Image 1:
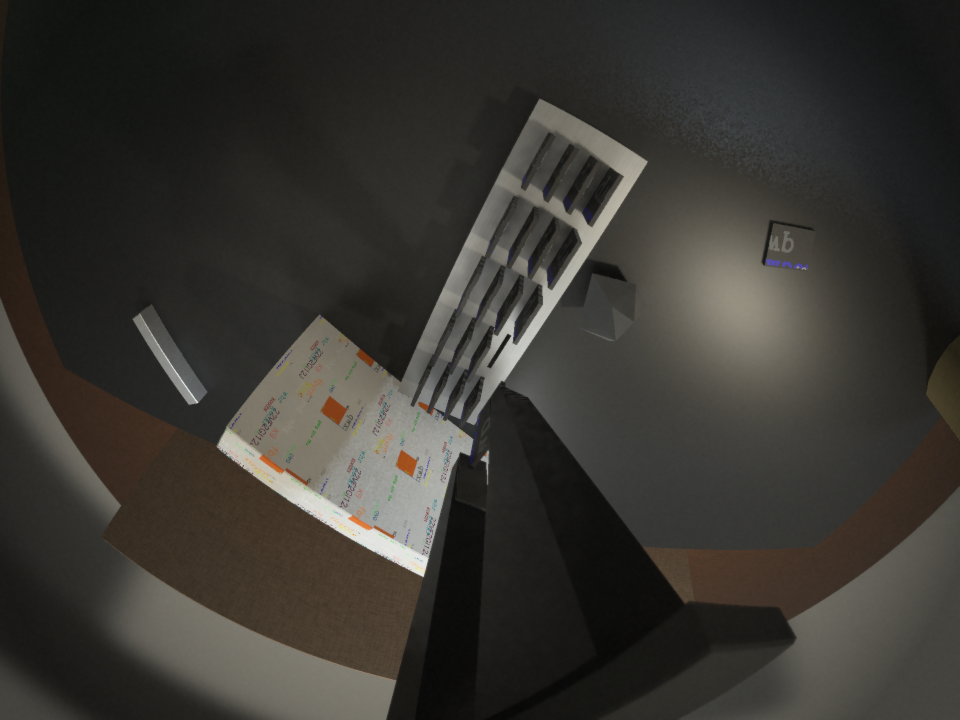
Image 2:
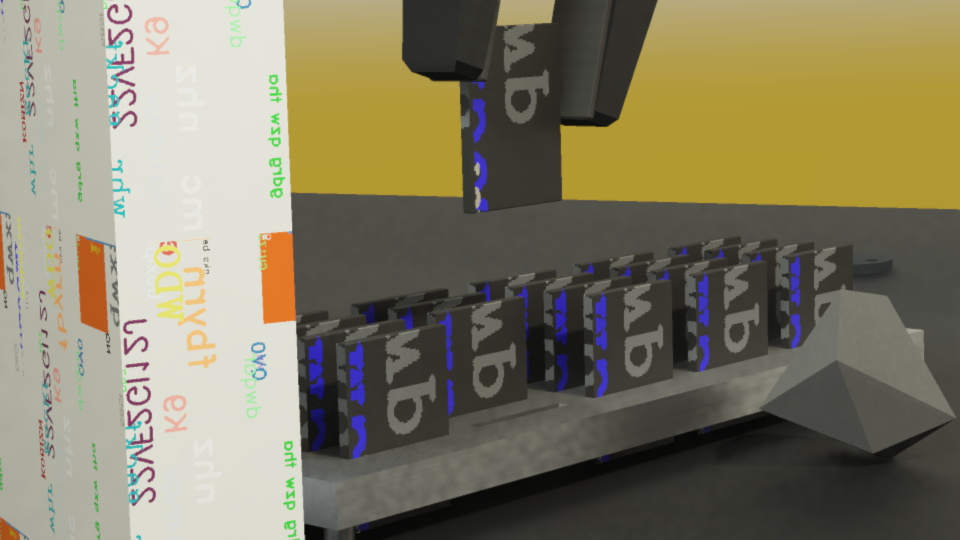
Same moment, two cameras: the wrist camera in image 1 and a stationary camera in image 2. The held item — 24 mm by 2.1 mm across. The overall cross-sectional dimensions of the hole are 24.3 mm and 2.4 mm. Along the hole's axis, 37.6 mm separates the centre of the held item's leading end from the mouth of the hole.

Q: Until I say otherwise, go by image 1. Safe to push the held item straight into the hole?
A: Yes. It's lined up and straight, so slide it straight in.

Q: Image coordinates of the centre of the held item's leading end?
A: (491, 399)

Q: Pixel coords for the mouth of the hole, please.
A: (498, 351)

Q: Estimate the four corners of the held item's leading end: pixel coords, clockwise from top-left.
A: (501, 380), (505, 382), (482, 416), (477, 414)

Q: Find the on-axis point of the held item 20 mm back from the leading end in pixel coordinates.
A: (486, 431)

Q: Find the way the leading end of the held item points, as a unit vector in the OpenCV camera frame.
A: [0.13, -0.58, 0.81]

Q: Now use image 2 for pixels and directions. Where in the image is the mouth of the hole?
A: (519, 414)

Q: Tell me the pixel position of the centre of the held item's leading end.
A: (513, 206)

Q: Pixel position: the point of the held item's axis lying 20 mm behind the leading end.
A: (510, 93)

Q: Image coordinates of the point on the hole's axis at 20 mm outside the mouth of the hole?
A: (517, 304)

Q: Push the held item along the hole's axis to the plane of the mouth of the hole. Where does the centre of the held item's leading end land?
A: (519, 415)

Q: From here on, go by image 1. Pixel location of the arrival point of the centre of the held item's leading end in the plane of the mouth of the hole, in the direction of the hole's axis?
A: (498, 351)

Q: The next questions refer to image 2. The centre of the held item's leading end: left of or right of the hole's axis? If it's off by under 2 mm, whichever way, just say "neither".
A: neither
